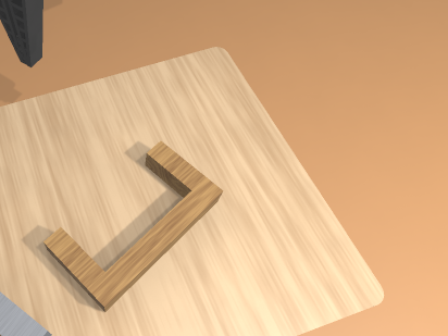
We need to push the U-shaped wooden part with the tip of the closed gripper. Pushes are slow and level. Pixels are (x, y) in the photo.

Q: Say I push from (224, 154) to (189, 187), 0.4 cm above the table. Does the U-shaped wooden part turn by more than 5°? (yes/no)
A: no
